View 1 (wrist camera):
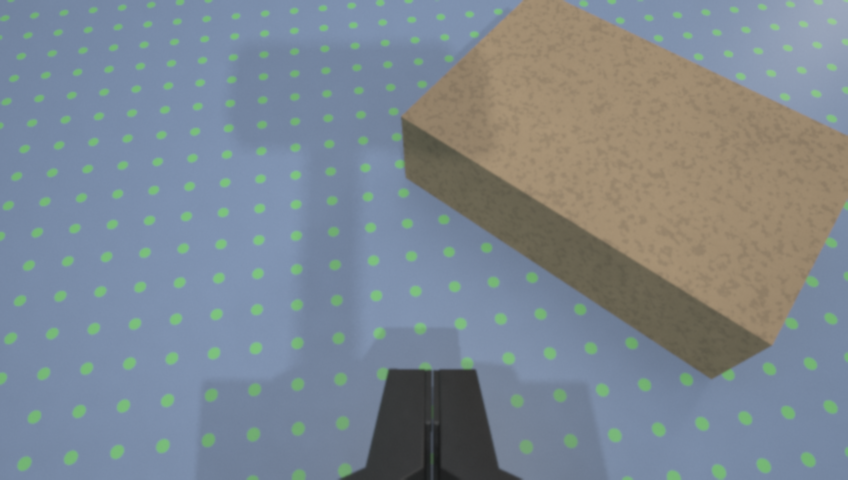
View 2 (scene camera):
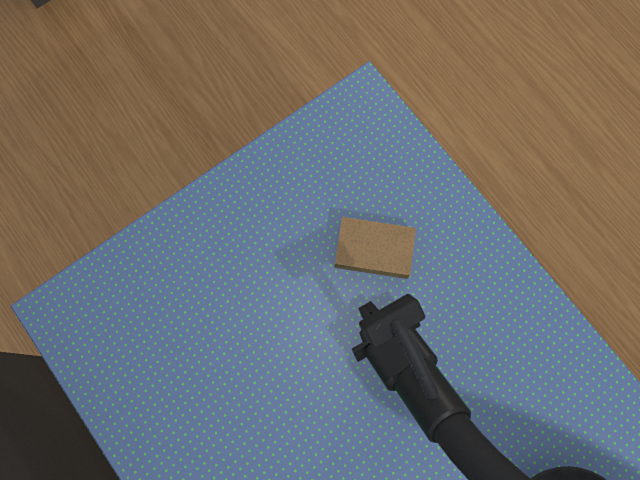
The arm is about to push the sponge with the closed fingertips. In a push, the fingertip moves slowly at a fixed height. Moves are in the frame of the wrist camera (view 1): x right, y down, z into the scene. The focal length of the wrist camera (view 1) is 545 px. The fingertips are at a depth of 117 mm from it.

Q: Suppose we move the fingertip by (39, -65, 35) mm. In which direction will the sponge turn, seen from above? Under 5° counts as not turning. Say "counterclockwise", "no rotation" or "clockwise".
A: clockwise
